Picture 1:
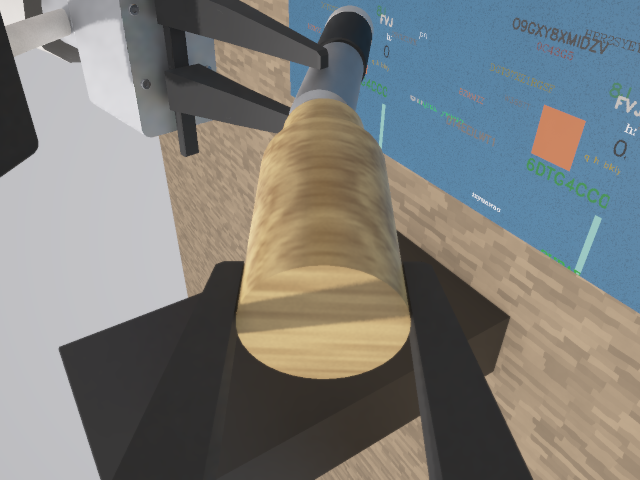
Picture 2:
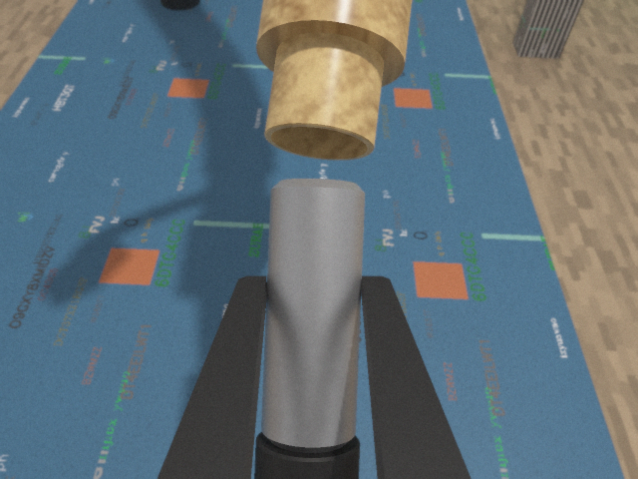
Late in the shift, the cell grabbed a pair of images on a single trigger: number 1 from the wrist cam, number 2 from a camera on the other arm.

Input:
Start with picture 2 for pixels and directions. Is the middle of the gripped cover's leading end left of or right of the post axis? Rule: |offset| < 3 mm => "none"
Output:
none

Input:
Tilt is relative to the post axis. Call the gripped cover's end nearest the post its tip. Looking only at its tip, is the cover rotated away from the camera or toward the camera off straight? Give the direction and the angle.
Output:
Toward the camera, 7°

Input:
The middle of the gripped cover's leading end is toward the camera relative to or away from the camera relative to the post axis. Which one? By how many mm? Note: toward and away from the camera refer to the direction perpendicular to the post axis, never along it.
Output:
Away, 2.4 mm

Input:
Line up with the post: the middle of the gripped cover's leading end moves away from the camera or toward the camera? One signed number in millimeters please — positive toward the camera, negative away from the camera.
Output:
2.4

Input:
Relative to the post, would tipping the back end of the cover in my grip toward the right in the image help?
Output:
No

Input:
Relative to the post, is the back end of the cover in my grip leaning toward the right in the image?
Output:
Yes
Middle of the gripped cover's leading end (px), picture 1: [323, 135]
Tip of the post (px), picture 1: [319, 123]
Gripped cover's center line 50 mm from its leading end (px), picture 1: [323, 239]
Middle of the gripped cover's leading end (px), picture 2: [319, 144]
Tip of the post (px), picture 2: [318, 183]
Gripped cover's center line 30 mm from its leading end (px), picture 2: [334, 25]
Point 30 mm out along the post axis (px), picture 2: [323, 53]
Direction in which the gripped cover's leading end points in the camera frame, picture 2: [-0.13, 0.98, -0.13]
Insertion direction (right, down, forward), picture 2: [-0.04, 1.00, -0.01]
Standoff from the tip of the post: 9.5 mm
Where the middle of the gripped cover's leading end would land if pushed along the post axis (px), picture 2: [317, 184]
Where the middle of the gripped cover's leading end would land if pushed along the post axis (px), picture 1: [327, 123]
